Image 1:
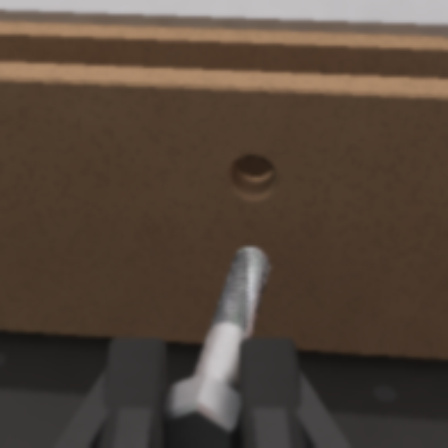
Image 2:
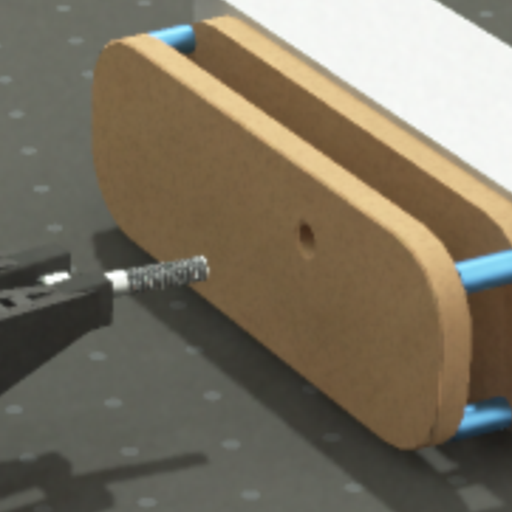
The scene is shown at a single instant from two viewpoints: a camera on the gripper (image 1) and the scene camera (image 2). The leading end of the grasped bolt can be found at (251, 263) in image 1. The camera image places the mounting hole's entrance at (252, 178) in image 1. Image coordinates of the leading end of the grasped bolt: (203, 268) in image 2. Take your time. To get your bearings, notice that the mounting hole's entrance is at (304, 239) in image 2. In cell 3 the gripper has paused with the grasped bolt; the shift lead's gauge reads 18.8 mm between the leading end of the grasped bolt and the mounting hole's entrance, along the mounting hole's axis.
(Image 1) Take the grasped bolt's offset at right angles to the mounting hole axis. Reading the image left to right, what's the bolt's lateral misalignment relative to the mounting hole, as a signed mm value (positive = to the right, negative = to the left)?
+1 mm
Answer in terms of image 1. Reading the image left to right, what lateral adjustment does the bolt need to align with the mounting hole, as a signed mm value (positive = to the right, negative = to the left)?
-1 mm
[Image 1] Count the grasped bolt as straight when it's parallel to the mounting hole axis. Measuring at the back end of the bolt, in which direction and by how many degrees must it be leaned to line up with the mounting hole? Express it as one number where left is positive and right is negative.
-7°
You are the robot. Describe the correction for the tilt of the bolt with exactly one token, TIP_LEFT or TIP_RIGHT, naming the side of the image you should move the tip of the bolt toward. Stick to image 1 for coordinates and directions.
TIP_LEFT
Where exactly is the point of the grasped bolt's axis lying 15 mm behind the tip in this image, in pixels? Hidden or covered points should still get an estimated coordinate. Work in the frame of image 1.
(224, 352)
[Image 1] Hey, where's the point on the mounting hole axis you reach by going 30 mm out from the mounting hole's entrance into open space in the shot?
(235, 327)
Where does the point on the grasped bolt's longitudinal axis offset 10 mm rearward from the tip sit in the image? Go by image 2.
(143, 279)
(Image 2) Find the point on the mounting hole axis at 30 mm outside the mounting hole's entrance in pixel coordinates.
(136, 281)
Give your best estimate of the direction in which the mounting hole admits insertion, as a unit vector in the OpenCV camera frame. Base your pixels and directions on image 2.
[0.91, -0.24, 0.34]
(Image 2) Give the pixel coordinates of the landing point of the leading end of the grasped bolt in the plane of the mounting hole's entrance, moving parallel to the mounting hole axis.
(307, 242)
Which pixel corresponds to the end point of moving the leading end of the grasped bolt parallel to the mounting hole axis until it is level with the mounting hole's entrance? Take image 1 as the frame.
(259, 179)
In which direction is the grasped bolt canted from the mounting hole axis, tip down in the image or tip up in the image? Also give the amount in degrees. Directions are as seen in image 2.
3 degrees down
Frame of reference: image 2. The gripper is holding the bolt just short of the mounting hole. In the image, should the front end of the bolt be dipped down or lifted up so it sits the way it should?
up
